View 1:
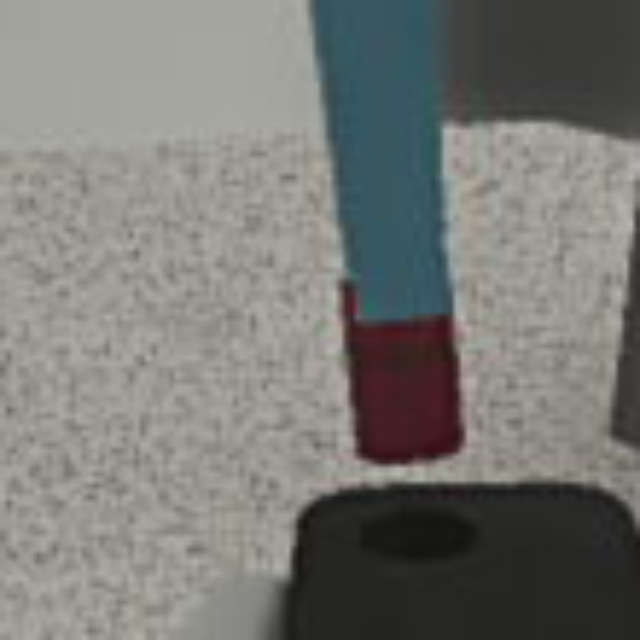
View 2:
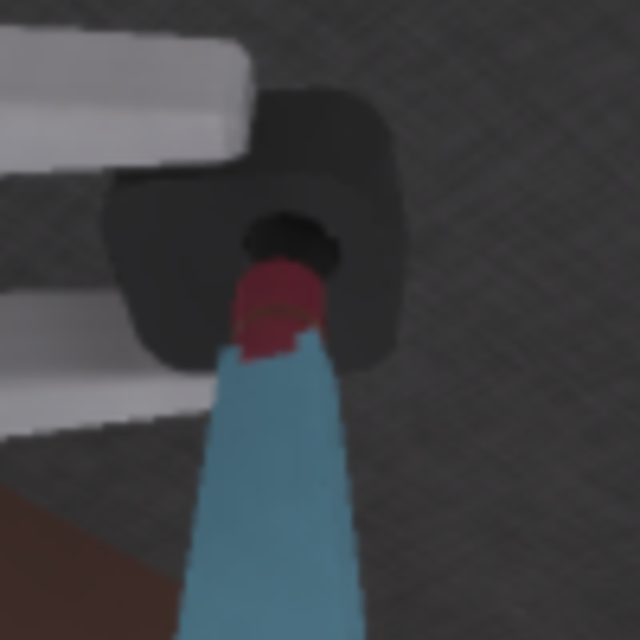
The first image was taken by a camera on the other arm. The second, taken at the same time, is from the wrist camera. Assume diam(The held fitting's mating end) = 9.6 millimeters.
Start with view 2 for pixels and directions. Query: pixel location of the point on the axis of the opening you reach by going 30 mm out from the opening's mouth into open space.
(246, 454)
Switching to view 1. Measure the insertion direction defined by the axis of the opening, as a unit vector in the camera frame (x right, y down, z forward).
[0.02, 0.93, 0.36]
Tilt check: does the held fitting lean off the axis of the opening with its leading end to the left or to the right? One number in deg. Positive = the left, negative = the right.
-4
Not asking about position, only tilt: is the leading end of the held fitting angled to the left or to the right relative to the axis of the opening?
Right
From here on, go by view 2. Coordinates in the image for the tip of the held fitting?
(279, 293)
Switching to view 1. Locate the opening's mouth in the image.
(419, 530)
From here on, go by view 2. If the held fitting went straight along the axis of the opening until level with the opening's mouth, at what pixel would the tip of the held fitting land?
(290, 247)
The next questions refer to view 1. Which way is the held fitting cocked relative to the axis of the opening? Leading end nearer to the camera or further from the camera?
Nearer
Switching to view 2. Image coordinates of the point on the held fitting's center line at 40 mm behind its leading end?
(276, 571)
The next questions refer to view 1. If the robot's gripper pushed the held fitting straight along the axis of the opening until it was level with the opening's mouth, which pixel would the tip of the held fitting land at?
(411, 531)
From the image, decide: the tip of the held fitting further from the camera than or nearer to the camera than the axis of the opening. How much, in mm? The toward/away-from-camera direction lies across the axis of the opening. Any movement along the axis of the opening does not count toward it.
0.0 mm
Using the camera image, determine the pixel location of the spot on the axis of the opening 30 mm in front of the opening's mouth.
(415, 196)
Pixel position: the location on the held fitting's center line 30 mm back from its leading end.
(377, 101)
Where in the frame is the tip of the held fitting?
(410, 451)
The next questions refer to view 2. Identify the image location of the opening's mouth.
(291, 252)
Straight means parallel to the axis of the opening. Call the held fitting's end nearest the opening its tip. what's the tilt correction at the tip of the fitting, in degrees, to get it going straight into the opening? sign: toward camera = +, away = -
+7°
